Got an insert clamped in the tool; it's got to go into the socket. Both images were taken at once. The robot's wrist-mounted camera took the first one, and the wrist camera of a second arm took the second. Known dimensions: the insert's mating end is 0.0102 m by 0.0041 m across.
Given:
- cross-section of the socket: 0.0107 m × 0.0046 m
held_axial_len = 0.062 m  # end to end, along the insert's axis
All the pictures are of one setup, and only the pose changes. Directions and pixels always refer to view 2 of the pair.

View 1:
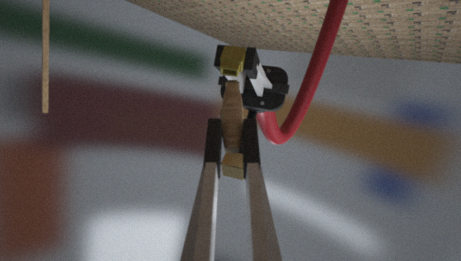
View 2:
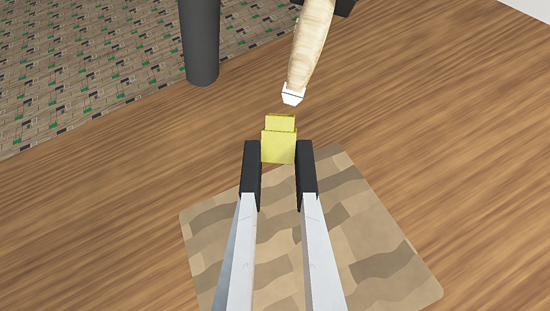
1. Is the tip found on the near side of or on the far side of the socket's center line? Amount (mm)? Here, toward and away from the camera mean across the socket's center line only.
3 mm to the near side

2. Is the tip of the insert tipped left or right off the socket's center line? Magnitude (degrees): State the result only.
13° left

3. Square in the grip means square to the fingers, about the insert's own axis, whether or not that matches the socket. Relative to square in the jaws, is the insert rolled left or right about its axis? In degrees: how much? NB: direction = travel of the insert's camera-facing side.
0°

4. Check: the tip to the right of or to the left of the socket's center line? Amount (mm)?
4 mm right

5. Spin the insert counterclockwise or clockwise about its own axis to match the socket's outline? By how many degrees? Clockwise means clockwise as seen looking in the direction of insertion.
0°

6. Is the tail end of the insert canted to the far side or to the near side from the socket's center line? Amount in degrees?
9° to the far side

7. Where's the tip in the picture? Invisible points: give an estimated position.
[289, 104]

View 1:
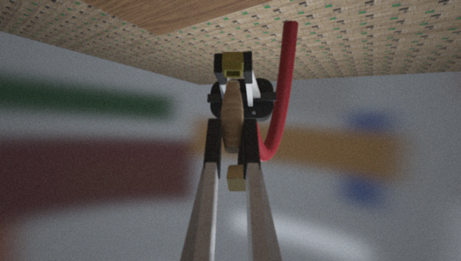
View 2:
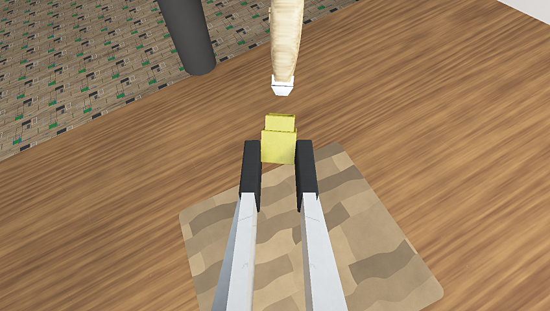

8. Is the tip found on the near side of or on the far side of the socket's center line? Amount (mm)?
0 mm

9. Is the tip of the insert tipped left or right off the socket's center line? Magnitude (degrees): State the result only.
0°

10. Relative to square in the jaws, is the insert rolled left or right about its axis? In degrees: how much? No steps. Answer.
0°

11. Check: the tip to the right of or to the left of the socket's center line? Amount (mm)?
0 mm

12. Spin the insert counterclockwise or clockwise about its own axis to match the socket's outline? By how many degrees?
0°

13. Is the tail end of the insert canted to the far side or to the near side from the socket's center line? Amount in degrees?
0°

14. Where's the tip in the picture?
[281, 95]

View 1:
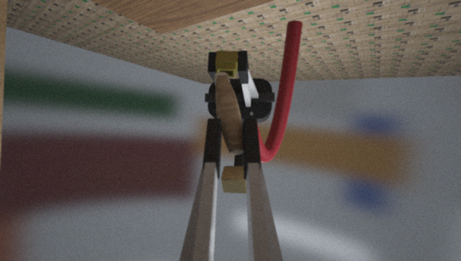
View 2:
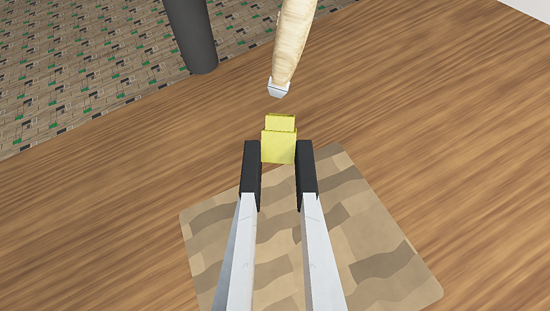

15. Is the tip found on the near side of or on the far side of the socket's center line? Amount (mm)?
6 mm to the far side

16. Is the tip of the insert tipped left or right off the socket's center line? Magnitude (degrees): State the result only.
11° left

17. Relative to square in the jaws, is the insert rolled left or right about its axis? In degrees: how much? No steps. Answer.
4° left

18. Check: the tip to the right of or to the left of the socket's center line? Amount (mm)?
3 mm left

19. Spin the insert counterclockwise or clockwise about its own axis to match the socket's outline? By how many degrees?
3° counterclockwise

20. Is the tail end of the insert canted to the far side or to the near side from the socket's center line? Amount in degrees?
12° to the near side

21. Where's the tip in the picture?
[275, 96]

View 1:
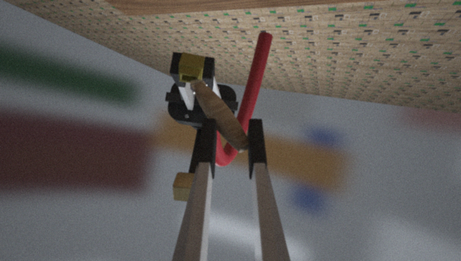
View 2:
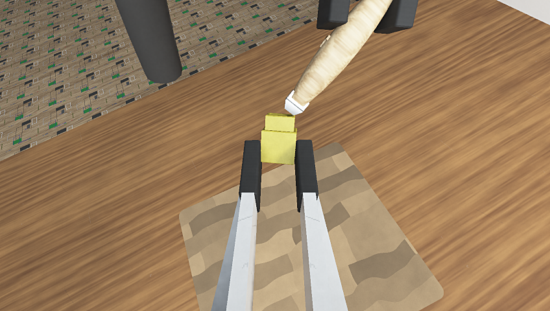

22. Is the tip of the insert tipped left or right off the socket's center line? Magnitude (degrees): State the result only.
35° left

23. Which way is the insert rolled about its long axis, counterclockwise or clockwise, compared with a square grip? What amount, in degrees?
10° clockwise

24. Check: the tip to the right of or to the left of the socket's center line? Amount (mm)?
4 mm right

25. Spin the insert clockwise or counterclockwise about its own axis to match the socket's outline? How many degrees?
6° clockwise

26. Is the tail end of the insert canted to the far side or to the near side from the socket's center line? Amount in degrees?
3° to the near side

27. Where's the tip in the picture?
[288, 111]
